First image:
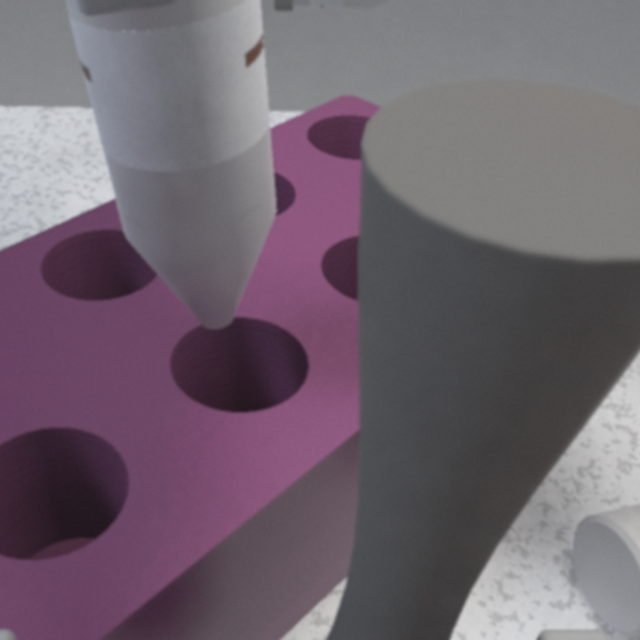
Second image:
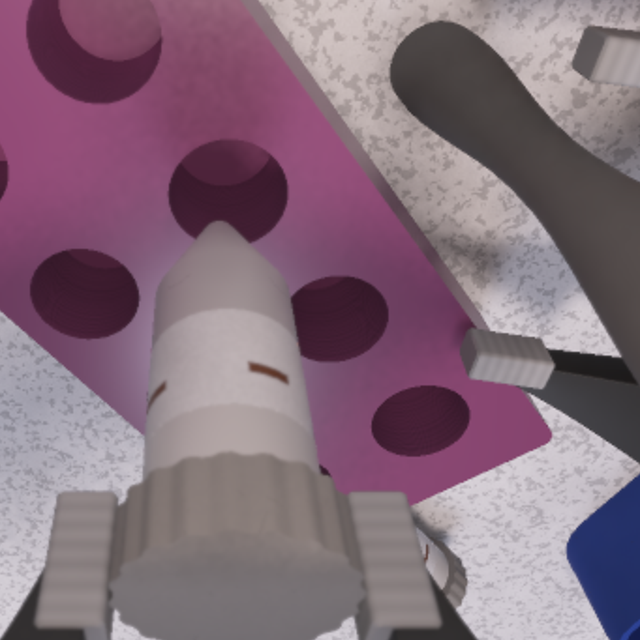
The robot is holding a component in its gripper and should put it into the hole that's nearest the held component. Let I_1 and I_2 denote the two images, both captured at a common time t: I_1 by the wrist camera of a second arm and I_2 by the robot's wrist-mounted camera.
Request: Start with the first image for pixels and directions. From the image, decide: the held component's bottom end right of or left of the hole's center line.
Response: left
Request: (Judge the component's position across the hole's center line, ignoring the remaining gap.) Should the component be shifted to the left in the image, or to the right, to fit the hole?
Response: It should be shifted to the right.
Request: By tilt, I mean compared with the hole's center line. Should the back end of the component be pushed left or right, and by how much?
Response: Right, 7°
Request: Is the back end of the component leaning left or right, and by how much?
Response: Left, 7°
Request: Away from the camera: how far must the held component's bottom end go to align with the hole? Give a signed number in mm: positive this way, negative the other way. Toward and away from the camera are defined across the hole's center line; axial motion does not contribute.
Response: -1.7
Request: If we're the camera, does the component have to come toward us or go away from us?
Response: toward us
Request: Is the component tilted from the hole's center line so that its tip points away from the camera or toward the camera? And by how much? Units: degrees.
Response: 1° away
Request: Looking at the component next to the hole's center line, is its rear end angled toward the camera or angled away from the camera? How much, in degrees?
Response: 1° toward
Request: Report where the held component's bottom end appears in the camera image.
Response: (216, 317)
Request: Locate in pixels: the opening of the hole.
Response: (239, 361)
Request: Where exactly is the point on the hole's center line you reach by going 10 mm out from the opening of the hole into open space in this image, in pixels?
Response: (240, 320)
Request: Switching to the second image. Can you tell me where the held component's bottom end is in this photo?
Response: (219, 233)
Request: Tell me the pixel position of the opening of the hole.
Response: (228, 195)
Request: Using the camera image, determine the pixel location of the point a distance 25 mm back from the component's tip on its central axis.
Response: (223, 315)
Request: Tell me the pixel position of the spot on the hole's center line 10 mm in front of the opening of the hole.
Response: (229, 217)
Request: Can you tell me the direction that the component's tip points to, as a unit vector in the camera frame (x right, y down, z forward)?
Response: [0.00, -0.61, 0.79]
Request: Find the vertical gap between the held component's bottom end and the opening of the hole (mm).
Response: 9.2
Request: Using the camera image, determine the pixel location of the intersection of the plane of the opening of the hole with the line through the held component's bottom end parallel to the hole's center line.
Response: (218, 212)
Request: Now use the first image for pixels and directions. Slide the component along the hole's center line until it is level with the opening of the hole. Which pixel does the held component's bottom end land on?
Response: (216, 355)
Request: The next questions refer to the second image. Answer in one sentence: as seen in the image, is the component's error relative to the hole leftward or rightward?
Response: Its error is leftward.
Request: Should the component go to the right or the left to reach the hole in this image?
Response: The right
